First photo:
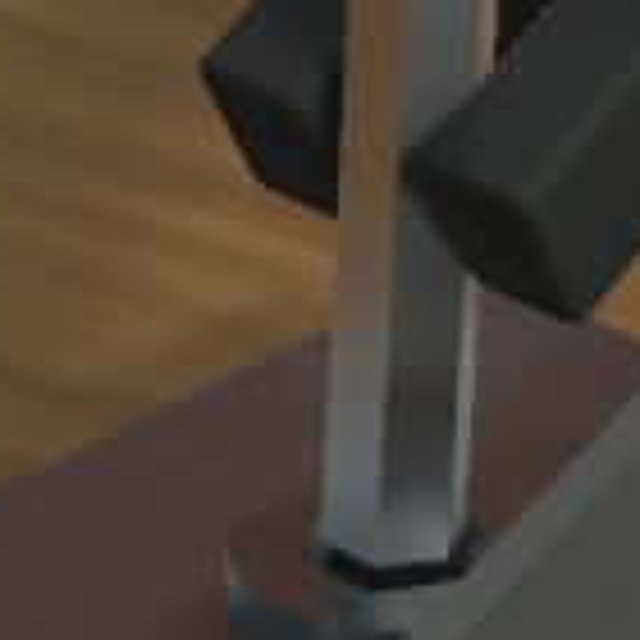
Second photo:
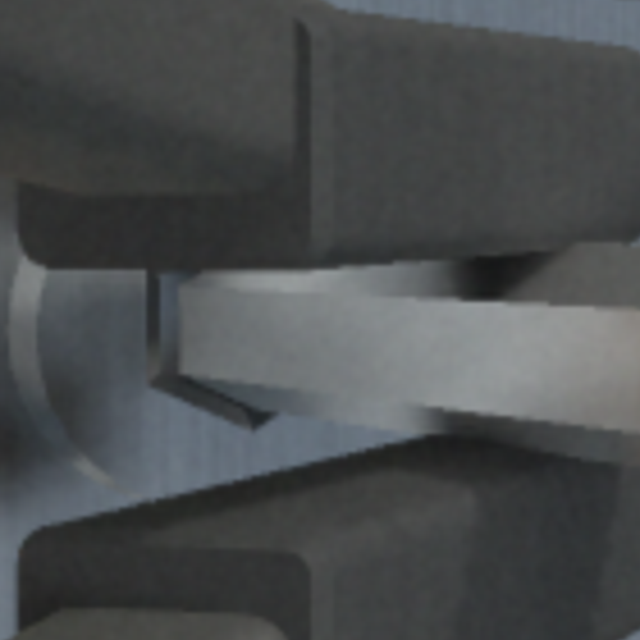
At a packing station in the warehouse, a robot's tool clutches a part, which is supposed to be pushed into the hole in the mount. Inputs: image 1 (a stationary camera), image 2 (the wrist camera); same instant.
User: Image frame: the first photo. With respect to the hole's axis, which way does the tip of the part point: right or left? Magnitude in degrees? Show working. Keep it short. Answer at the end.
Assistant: Tip at [392, 538]
30 mm back along its center line: [415, 131]
If it were straight, that would be at [398, 132]
The difference has a component of 17.4 px right
At about 15.71 px/mm, that's 17.4 / 15.71 = 1.1 mm
Its tail end leans asin(1.1 / 30) = 2° that way, so its tip points left
Final answer: 2° left
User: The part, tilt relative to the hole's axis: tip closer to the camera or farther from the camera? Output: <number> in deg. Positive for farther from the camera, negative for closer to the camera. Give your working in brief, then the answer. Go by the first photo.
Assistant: Tip at [392, 538]
30 mm back along its center line: [415, 131]
If it were straight, that would be at [398, 132]
The difference has a component of 1.9 px farther from the camera
At about 7.1 px/mm, that's 1.9 / 7.1 = 0.3 mm
Its tail end leans asin(0.3 / 30) = 1° that way, so its tip points closer to the camera
Final answer: -1
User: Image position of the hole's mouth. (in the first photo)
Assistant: [395, 544]
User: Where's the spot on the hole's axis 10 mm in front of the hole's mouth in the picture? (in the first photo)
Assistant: [397, 411]
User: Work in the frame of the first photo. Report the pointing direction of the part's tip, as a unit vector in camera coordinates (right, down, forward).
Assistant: [-0.07, 0.89, 0.45]
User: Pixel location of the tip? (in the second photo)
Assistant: [255, 324]
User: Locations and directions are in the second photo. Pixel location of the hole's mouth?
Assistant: [252, 319]
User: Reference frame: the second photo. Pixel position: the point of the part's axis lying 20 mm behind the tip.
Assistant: [423, 338]
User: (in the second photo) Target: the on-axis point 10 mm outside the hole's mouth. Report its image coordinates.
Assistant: [337, 329]
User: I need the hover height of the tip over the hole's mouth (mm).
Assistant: 0.3
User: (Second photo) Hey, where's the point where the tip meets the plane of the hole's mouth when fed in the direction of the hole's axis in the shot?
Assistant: [253, 324]
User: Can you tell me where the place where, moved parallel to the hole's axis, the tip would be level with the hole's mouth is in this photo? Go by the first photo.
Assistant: [392, 542]
